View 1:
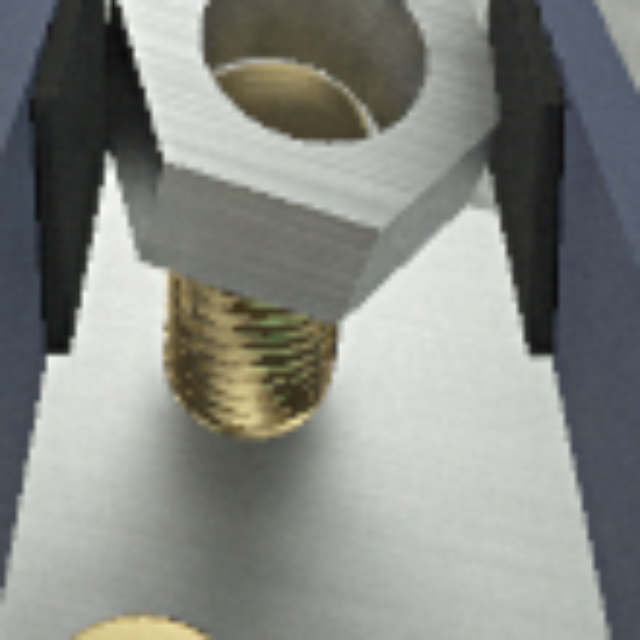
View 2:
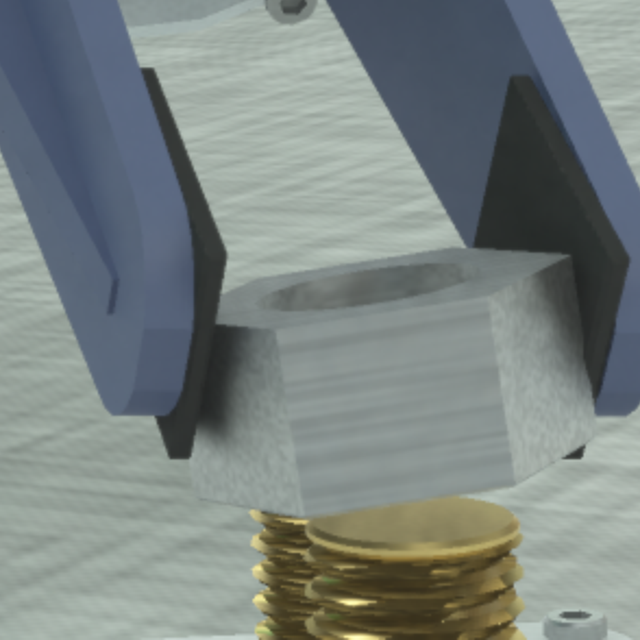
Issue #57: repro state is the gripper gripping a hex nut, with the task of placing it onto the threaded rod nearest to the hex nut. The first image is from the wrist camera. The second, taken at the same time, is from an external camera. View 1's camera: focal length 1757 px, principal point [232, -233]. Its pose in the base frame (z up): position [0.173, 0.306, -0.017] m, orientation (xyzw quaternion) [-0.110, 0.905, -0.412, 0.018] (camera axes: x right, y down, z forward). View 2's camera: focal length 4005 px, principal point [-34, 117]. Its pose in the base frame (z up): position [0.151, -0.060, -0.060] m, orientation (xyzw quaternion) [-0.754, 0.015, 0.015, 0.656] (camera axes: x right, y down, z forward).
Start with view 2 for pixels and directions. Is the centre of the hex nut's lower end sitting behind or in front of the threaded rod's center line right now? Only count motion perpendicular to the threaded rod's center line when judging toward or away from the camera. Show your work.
View 2: leading end at [396, 469], threaded rod at [412, 518]
View 1: leading end at [278, 148], threaded rod at [274, 135]
Let g be the gap along the axis, d the offset away from view 2's camera, and s the offset to the right in view 2
s ≈ -1.0 mm
In view 2 it looks 3.6 mm out along the axis: 0.97 g + 0.24 d = 3.6
In view 1 it looks -0.9 mm out along the axis: 0.6 g - 0.78 d + 0.16 s = -0.9
Solving: g = 2.9 mm, d = 3.2 mm
Final answer: behind

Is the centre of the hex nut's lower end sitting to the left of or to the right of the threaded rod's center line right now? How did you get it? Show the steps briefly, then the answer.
Leading end at [396, 469], threaded rod at [412, 518]
Gap along the axis ≈ 2.9 mm
Pushed straight on, it lands at [397, 508]
Its miss has a component of 14.5 px to the left
Scale that way ≈ 13.88 px/mm
Offset = 14.5 / 13.88 = 1.0 mm
Final answer: left

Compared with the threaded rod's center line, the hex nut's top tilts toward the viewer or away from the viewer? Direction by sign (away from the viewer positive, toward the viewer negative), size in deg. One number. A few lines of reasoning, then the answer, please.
If it were straight, the hex nut would be seen about 77° from end-on
It's seen about 79° from end-on
Its top leans 79 - 77 = 2° away from the viewer, so its leading end points toward the viewer
Final answer: +2

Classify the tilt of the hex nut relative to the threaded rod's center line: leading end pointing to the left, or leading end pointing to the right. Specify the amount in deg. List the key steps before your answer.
Leading end at [396, 469]
10 mm back along its center line: [375, 335]
If it were straight, that would be at [392, 334]
The difference has a component of 17.3 px to the left
At about 13.87 px/mm, that's 17.3 / 13.87 = 1.2 mm
Its top leans asin(1.2 / 10) = 7° that way, so its leading end points to the right
Final answer: right, 7°

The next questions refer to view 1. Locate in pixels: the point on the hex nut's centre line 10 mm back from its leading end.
[304, 72]

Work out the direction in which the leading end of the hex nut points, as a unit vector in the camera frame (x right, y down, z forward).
[-0.17, 0.69, 0.70]

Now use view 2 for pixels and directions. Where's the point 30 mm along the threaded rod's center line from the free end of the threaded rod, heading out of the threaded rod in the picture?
[401, 106]

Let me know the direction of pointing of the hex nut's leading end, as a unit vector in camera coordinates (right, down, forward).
[0.16, 0.98, 0.10]

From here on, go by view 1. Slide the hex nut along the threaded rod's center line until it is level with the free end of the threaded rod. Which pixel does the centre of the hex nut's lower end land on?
[275, 170]

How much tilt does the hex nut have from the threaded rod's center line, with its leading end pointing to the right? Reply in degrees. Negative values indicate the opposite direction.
-7

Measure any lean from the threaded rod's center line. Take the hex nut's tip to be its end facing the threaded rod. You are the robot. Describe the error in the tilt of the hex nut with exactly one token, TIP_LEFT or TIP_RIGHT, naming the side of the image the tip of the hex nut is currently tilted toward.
TIP_LEFT
